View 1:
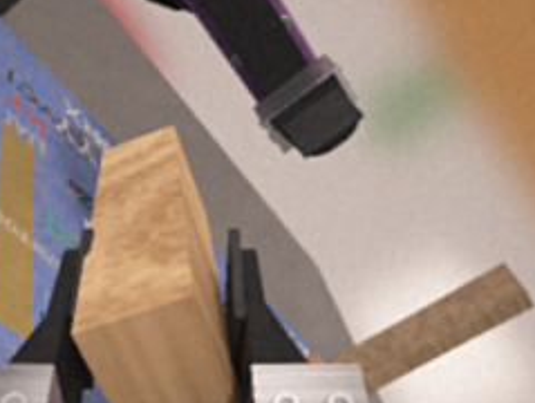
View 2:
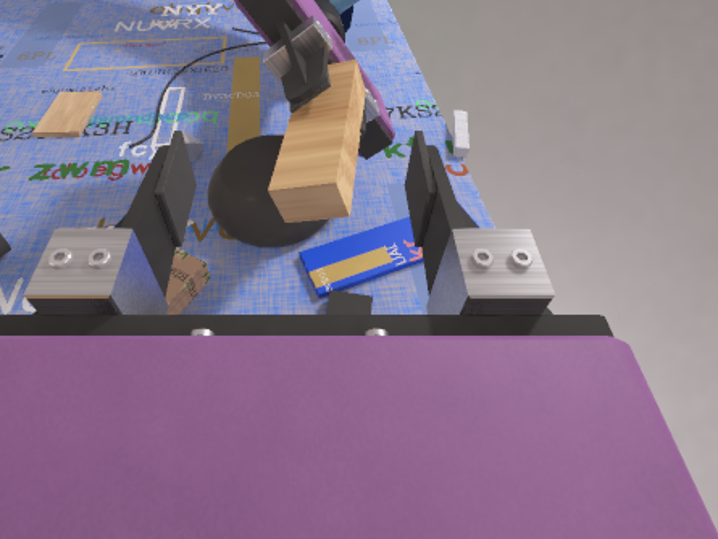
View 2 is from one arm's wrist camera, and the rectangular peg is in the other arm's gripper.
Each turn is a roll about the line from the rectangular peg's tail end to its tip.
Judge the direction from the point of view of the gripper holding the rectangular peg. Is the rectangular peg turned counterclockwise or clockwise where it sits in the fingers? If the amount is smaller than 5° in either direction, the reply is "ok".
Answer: counterclockwise

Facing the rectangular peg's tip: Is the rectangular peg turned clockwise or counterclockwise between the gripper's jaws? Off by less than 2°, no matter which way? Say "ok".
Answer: clockwise

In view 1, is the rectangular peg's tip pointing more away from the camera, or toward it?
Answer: away

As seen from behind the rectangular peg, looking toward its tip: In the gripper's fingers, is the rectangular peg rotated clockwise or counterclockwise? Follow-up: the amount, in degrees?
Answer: counterclockwise, 19.2°
